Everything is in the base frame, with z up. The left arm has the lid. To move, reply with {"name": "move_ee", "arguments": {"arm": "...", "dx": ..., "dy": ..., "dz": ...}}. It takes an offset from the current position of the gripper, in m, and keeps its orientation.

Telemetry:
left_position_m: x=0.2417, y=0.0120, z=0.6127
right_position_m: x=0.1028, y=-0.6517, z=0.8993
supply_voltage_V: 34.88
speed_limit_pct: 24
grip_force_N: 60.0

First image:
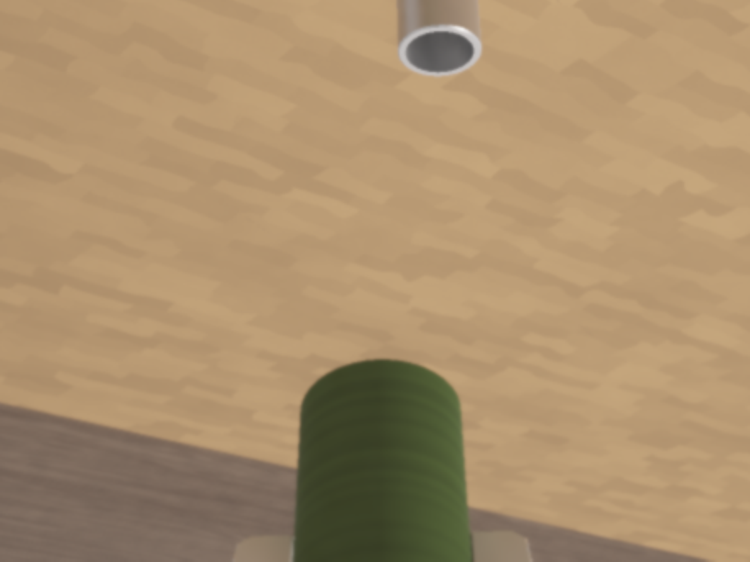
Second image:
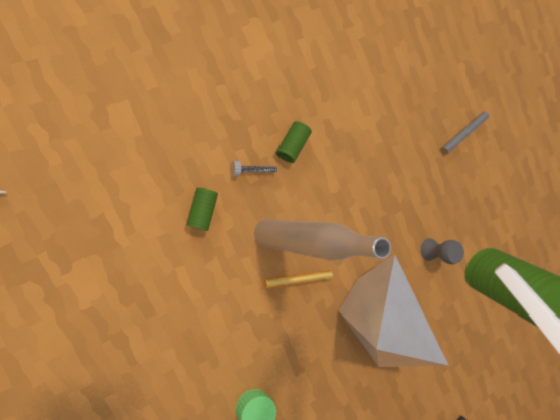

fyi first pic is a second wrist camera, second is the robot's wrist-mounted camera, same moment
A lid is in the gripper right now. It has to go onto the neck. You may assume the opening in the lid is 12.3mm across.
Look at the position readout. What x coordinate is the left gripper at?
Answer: 0.2417 m
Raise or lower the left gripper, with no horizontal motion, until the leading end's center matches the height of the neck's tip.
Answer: {"name": "move_ee", "arguments": {"arm": "left", "dx": 0.0000, "dy": 0.0000, "dz": -0.0465}}
